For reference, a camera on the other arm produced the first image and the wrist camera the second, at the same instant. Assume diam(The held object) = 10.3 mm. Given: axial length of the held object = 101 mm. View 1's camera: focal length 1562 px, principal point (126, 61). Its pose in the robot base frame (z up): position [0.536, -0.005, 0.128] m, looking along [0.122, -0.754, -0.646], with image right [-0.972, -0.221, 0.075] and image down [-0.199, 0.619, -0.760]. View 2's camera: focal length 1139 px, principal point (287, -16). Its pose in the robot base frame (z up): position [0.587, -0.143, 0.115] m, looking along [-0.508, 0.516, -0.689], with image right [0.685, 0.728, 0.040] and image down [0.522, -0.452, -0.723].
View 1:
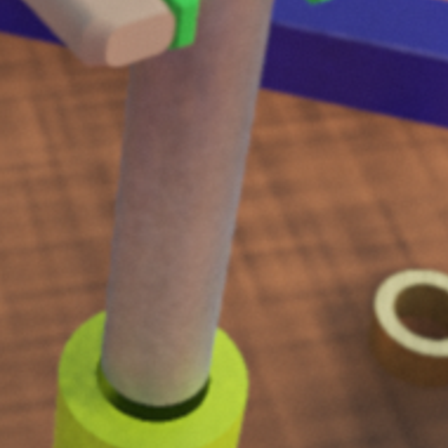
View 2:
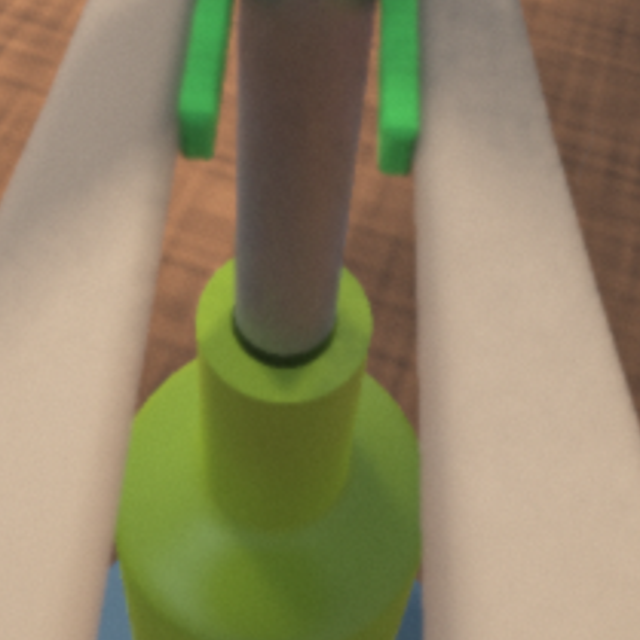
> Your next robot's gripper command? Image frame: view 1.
It's lined up and straight, so guide it straight in.
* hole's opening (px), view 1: (153, 375)
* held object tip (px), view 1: (155, 360)
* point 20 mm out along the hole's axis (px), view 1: (173, 229)
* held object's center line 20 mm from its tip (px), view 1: (175, 211)
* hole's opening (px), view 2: (284, 319)
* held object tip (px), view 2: (285, 307)
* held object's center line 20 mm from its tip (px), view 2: (293, 188)
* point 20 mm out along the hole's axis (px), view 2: (292, 203)
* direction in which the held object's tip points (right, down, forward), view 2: [-0.04, 0.72, 0.69]
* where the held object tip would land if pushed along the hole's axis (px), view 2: (284, 319)
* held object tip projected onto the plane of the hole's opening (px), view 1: (153, 375)
